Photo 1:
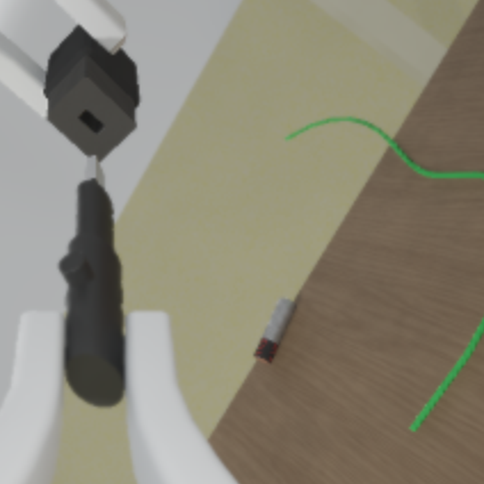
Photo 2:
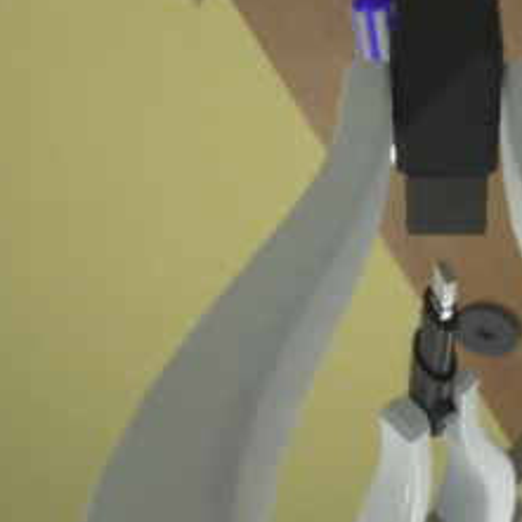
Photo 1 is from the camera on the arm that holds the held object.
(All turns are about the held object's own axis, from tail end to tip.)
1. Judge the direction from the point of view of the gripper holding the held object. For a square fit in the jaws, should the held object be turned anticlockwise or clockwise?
Clockwise

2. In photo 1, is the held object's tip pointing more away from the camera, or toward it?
Away

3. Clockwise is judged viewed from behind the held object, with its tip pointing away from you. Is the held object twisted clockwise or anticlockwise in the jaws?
Anticlockwise
